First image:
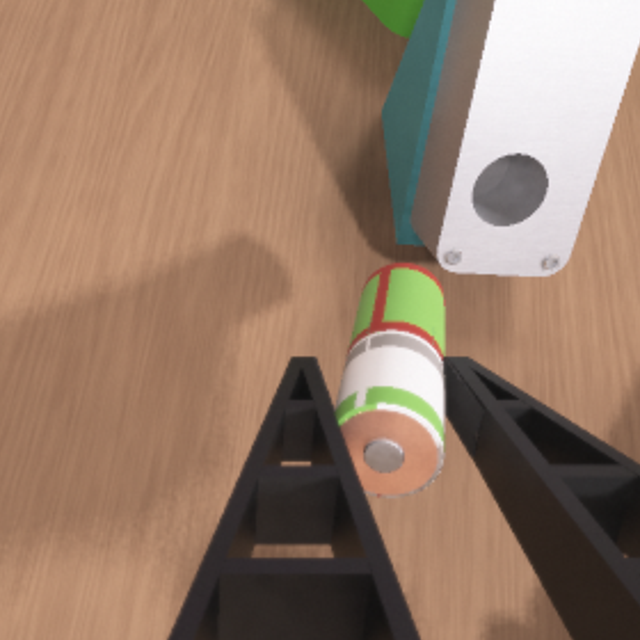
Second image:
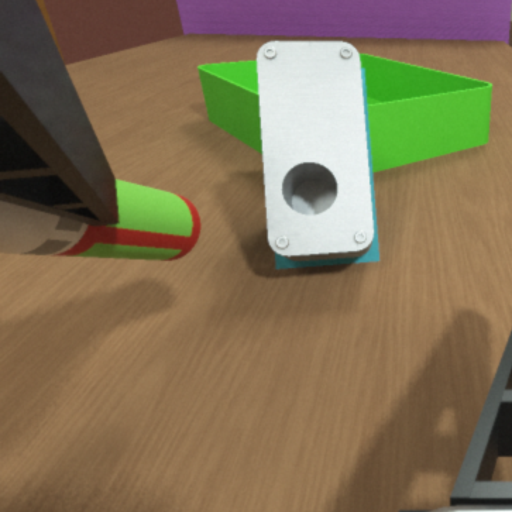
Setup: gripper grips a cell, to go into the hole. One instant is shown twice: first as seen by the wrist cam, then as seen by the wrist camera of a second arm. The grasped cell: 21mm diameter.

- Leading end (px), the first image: (401, 299)
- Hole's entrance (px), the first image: (509, 190)
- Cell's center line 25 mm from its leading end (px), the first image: (396, 342)
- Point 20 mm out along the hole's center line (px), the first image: (537, 212)
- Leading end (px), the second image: (170, 227)
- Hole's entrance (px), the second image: (310, 188)
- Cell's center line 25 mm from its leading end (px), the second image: (103, 217)
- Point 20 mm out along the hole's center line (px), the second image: (304, 176)
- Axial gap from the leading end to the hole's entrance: 40.2 mm
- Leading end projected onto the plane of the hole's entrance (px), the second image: (210, 241)
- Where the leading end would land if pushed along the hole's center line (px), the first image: (368, 244)

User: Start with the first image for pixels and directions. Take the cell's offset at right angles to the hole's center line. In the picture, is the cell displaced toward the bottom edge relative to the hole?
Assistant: Yes

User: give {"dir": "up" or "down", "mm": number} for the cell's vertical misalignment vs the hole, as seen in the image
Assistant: {"dir": "down", "mm": 17.0}

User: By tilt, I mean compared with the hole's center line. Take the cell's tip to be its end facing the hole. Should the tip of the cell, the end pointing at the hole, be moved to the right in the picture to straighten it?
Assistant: No

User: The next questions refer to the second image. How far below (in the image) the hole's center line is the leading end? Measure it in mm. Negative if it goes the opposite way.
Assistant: 22.9

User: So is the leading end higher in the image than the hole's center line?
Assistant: No

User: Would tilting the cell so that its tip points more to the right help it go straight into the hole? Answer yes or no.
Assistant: no

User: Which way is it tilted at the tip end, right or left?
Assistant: right

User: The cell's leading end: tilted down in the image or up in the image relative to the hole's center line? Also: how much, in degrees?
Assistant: 2° up
